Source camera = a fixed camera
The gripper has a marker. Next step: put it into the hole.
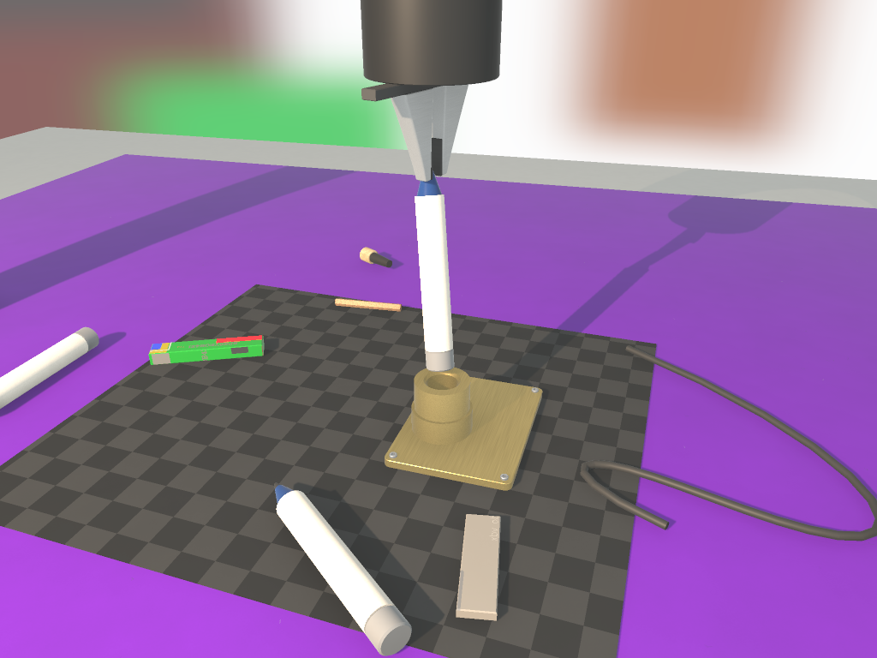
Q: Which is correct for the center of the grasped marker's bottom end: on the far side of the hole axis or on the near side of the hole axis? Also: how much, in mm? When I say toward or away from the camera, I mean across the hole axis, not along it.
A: 6 mm to the far side
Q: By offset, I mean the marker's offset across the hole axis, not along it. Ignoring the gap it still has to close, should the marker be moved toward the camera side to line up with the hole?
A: Yes
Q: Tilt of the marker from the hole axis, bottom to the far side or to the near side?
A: near side
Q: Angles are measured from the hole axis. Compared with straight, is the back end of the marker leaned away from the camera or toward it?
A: Away from the camera
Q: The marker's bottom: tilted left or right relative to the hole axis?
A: right
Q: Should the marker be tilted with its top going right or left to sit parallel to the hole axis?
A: right
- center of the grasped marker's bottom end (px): (440, 368)
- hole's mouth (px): (442, 380)
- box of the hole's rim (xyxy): [426, 372, 457, 388]
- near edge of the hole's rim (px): (442, 388)
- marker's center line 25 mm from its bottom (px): (438, 332)
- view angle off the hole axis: 59°
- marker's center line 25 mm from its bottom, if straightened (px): (440, 335)
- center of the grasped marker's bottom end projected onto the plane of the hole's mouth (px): (440, 375)
